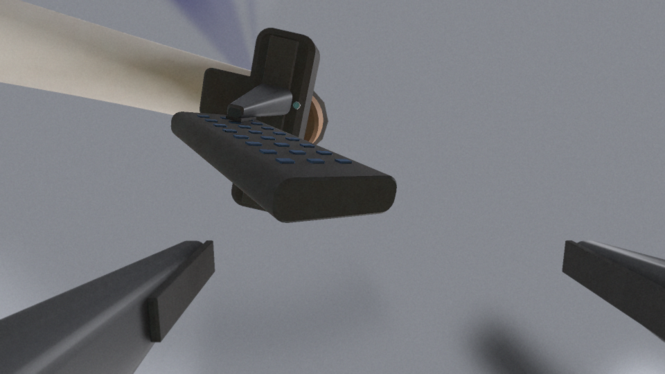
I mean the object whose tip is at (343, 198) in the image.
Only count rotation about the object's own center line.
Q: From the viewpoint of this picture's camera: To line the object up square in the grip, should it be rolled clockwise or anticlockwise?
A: Clockwise
